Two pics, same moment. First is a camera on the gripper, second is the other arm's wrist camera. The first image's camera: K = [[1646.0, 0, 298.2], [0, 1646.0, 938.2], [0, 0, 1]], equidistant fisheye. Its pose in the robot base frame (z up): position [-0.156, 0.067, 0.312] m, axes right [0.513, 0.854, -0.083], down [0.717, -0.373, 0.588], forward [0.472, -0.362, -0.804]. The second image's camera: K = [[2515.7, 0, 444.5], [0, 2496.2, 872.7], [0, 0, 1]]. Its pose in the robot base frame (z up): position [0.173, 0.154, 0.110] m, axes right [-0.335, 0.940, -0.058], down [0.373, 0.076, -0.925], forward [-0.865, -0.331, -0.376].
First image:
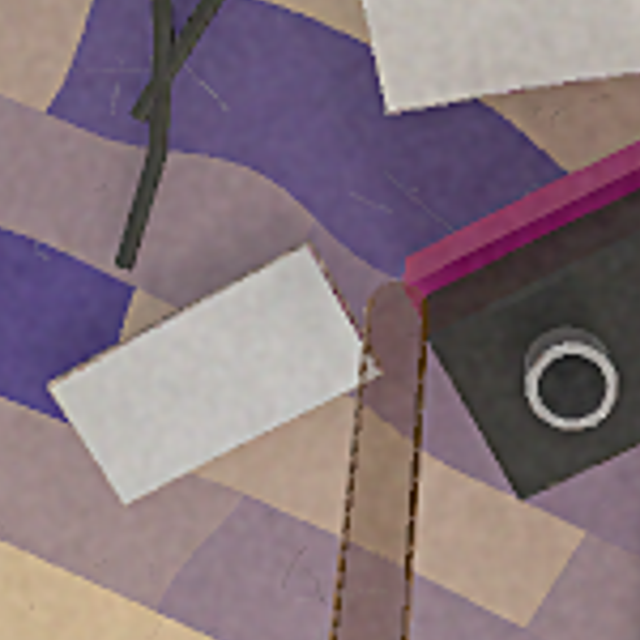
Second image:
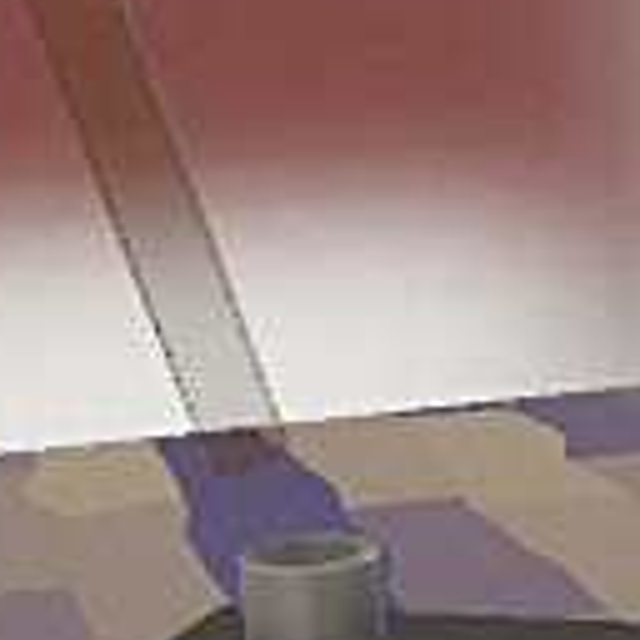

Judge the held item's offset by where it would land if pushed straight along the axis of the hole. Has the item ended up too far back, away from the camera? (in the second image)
Yes

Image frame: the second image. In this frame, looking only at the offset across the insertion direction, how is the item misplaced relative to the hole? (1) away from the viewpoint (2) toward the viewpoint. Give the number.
1

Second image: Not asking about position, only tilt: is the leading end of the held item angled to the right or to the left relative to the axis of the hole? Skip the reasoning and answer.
right

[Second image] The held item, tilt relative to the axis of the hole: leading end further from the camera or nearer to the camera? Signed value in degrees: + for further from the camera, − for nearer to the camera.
10.0
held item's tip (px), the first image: (397, 307)
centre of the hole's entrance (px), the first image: (572, 387)
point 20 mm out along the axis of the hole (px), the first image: (580, 423)
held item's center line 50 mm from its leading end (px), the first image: (381, 493)
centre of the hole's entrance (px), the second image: (308, 551)
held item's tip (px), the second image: (249, 455)
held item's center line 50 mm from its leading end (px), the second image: (95, 57)
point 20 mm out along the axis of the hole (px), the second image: (293, 369)
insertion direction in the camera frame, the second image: [0.06, 0.92, 0.38]
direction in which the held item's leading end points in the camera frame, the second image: [0.30, 0.80, 0.53]
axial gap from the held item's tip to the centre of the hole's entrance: 4 mm
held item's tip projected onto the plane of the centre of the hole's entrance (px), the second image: (252, 488)
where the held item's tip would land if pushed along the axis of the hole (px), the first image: (398, 302)

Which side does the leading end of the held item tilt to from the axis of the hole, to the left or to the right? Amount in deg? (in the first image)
right, 2.6°

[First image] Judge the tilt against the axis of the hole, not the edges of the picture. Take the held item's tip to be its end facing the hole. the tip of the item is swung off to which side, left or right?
right
